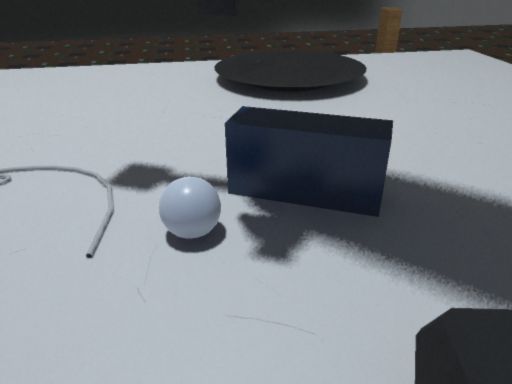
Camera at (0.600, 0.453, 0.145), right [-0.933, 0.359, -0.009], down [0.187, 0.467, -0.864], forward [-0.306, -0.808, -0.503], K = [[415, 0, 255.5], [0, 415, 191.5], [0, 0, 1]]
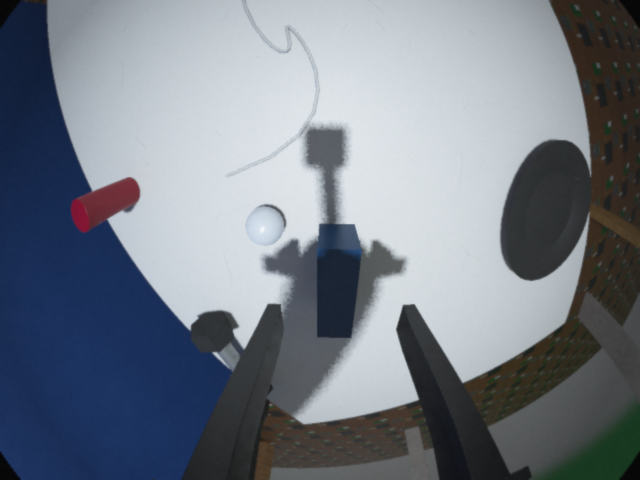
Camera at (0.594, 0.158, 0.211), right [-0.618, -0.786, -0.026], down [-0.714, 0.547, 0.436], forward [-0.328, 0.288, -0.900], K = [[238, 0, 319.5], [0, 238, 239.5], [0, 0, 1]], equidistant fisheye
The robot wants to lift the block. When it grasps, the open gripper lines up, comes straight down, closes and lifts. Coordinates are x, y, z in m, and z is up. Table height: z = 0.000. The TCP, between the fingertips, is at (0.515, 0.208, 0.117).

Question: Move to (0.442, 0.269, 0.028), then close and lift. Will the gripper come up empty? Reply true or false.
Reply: false

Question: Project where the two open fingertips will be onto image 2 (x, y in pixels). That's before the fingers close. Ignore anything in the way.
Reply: (300, 322) and (360, 322)
